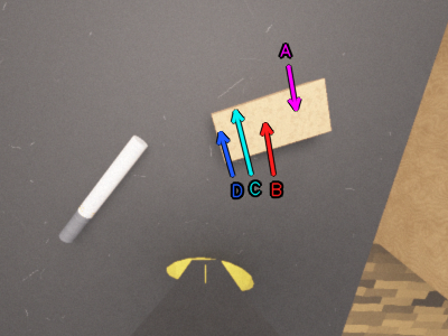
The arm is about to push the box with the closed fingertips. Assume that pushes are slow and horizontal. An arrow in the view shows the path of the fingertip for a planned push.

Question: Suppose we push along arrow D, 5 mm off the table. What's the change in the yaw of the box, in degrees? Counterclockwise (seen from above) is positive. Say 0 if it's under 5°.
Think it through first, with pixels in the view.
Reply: The push goes from (232, 175) to (220, 133).
In the view, it goes mostly up.
The center of mass is at (267, 121).
The push's line passes left of the center of mass.
Pushing up, left of the center of mass, turns it clockwise.
Answer: -28
